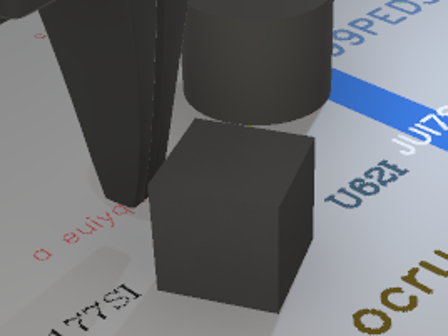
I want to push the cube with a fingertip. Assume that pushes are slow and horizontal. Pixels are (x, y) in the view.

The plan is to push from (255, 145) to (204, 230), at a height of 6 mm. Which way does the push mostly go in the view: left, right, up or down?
down

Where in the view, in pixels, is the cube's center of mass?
(236, 213)

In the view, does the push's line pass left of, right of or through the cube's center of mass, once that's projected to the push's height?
Left of it

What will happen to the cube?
It slides, and turns counterclockwise by about 20° (seen from above).
